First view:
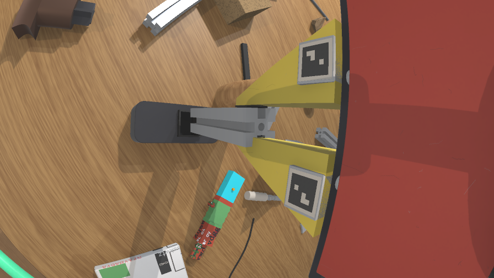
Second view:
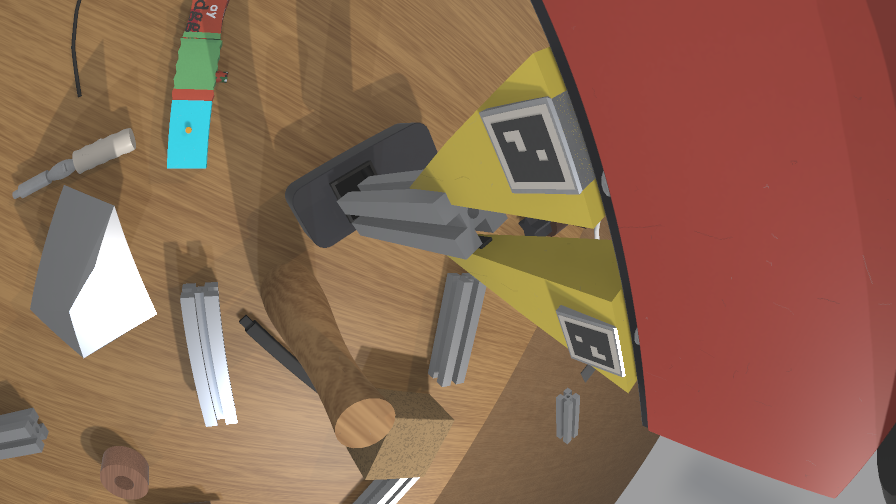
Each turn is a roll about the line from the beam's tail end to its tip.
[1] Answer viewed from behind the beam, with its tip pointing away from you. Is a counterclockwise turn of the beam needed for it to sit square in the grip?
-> no
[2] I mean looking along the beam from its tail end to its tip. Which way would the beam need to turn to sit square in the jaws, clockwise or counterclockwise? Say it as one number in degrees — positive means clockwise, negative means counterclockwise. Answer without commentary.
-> 5
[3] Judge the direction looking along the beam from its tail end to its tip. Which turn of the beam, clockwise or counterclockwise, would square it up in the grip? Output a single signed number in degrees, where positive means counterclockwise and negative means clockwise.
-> -5
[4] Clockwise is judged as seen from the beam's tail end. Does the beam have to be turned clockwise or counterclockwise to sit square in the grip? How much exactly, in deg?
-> clockwise, 5 deg
